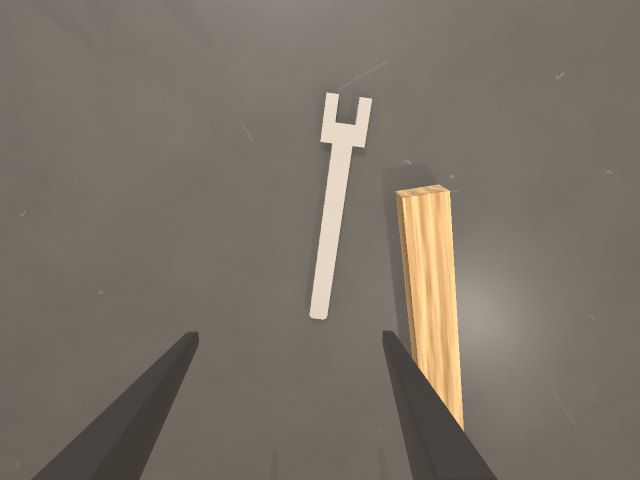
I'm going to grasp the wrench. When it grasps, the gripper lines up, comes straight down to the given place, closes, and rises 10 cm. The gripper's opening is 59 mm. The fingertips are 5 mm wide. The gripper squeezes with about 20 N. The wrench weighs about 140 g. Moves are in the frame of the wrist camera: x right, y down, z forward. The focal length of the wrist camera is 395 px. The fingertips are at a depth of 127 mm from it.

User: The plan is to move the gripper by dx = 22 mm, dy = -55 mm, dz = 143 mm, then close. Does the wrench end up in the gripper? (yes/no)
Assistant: yes
